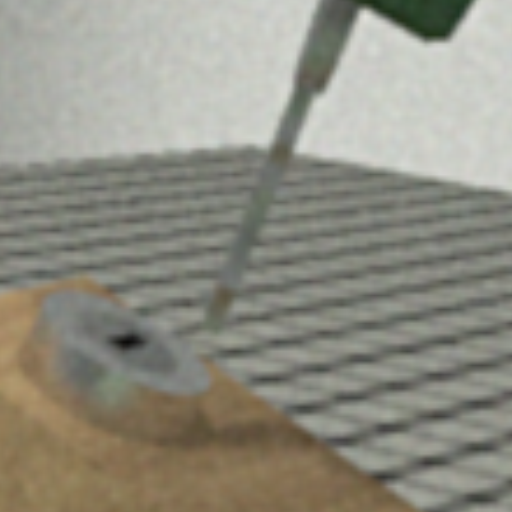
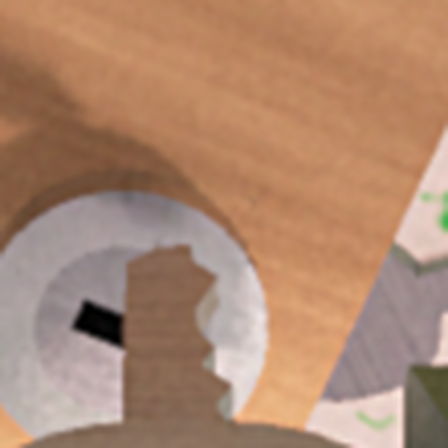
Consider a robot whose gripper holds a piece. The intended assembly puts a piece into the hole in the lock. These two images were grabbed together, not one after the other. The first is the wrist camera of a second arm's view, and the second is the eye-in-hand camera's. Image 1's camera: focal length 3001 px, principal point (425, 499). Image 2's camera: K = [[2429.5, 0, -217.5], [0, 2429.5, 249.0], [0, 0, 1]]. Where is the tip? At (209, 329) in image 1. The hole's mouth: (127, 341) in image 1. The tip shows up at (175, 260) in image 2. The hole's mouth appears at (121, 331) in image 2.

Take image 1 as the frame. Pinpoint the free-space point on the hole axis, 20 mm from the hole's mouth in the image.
(208, 190)
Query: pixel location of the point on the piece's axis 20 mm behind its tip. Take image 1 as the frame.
(275, 164)
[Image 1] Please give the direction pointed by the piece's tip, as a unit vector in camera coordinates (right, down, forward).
[-0.38, 0.87, 0.32]
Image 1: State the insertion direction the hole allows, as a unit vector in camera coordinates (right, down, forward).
[-0.48, 0.81, 0.34]
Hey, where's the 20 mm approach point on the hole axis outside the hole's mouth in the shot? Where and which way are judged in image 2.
(131, 419)
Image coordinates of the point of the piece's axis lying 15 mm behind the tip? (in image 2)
(177, 346)
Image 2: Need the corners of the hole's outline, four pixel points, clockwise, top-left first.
(84, 298), (173, 333), (159, 364), (70, 328)
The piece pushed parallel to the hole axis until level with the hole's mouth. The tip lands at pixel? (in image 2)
(170, 235)
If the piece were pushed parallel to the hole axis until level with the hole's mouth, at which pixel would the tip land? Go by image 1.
(181, 381)
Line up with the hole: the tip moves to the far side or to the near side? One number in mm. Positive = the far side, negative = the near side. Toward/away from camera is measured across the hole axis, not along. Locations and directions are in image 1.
3.0
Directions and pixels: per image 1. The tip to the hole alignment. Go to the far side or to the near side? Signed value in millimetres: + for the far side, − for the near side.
3.0
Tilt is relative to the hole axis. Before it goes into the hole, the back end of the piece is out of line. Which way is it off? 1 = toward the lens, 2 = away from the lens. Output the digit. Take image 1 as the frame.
2
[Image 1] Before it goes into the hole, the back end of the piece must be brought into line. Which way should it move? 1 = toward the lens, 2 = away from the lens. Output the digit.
1
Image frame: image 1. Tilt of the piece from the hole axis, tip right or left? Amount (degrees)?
6.4° right
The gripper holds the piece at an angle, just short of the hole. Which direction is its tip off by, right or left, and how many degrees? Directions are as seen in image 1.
Right, 6.4 degrees
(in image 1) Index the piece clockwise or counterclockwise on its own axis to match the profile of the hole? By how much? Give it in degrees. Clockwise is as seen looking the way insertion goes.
24.7° clockwise
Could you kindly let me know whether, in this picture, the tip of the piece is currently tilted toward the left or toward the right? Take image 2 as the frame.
The tip is tilted toward the right.
